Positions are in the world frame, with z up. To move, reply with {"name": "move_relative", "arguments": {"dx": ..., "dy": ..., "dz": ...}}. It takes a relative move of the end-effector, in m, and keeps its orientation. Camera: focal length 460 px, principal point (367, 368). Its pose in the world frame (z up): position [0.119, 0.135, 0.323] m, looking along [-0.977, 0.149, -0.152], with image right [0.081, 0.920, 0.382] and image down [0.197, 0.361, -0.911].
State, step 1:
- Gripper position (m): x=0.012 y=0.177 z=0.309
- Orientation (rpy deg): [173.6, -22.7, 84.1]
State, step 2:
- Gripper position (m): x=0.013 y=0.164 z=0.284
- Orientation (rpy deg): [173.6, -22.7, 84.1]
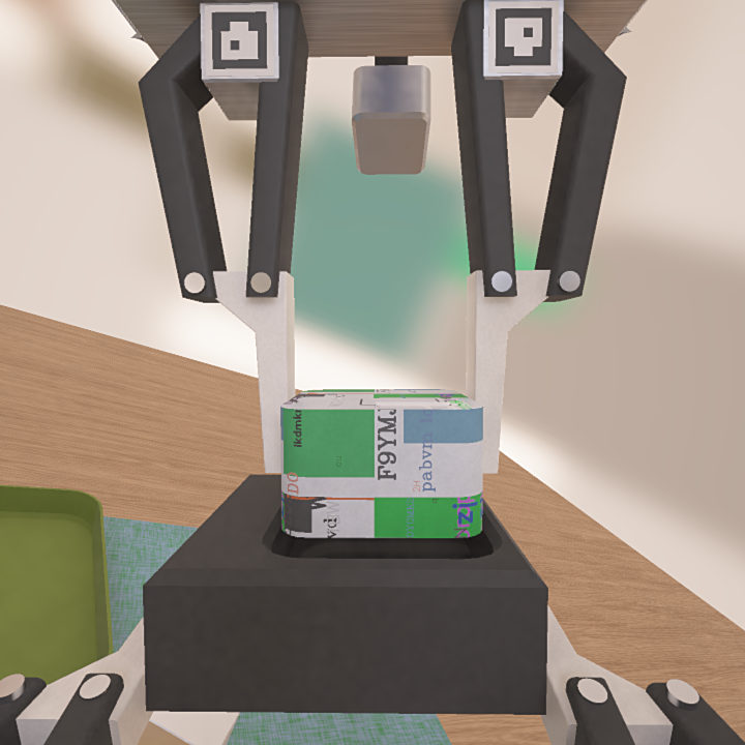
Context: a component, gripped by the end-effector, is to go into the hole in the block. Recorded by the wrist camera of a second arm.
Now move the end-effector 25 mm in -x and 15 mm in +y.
{"name": "move_relative", "arguments": {"dx": -0.025, "dy": 0.015, "dz": 0.000}}
